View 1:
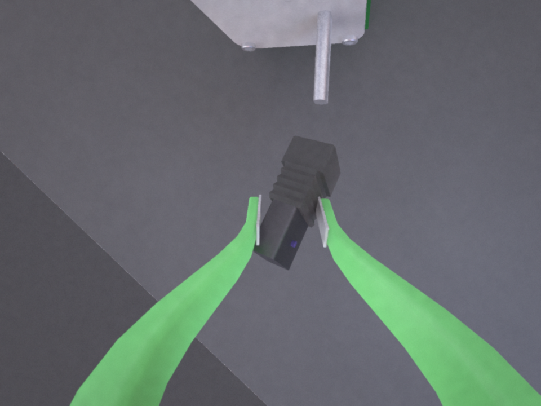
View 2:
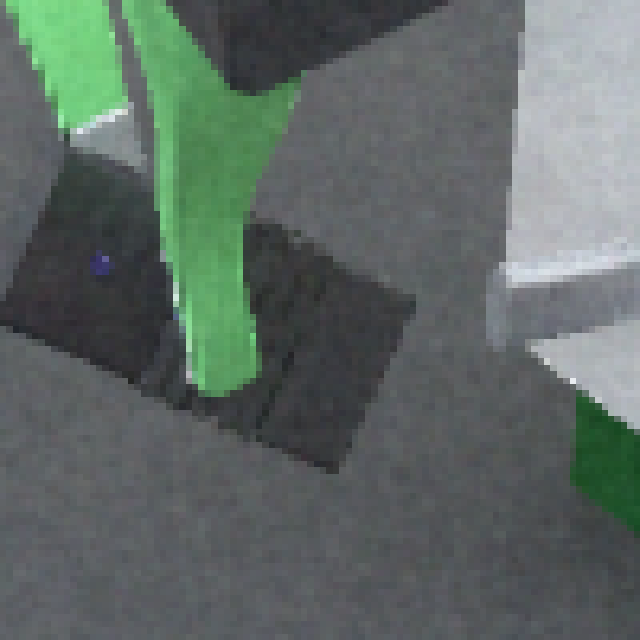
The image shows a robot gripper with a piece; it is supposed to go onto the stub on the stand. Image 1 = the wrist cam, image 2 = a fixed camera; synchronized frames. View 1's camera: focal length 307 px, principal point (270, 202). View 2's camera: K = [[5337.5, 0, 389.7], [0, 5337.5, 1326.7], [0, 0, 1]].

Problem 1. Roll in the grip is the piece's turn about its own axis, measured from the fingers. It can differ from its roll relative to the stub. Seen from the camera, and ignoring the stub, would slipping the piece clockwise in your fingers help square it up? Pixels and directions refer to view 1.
Yes
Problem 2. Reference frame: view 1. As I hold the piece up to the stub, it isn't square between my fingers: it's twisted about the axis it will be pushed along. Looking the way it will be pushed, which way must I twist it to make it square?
Clockwise
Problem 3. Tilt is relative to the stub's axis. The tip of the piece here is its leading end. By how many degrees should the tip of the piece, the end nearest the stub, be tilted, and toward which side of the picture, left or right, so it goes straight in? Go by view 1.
20° to the left
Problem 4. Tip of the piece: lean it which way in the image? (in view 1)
Left
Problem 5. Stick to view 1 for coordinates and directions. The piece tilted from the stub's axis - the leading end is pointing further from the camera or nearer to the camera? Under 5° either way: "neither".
further
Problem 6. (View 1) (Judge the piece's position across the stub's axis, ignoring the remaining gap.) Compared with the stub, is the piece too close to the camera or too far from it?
Too far
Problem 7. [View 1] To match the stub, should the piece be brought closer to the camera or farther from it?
Closer
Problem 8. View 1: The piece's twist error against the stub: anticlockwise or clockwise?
The twist error is anticlockwise.
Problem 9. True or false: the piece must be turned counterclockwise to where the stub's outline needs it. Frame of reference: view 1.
False
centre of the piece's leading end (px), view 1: (318, 155)
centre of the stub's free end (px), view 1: (320, 102)
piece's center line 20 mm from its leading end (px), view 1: (297, 200)
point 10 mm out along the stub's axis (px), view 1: (319, 130)
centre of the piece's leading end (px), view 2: (354, 371)
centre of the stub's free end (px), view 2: (498, 308)
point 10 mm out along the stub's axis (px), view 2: (424, 324)
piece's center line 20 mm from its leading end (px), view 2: (204, 306)
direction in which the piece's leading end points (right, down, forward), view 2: [0.84, 0.29, 0.46]
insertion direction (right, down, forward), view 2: [0.85, -0.27, 0.46]
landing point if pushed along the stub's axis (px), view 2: (494, 341)
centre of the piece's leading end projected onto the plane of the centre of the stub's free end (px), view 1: (321, 104)
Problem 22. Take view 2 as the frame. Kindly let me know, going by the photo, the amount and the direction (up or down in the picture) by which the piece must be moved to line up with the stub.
Up, 4 mm
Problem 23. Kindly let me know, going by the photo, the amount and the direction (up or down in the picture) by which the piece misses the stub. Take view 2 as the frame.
Down, 4 mm
